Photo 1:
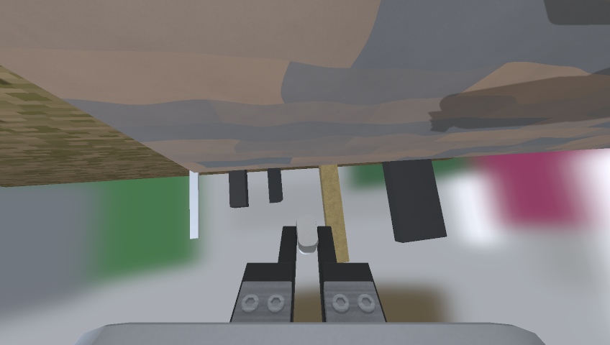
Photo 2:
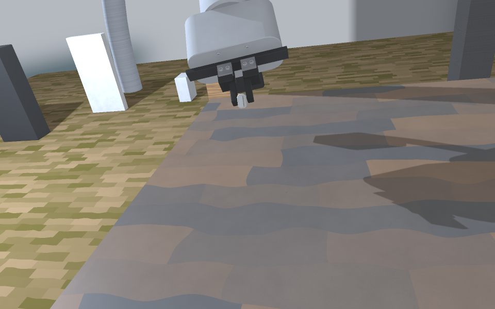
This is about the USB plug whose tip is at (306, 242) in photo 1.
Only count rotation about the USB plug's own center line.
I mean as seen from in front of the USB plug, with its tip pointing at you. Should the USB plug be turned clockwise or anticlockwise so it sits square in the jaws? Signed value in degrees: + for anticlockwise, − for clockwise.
6
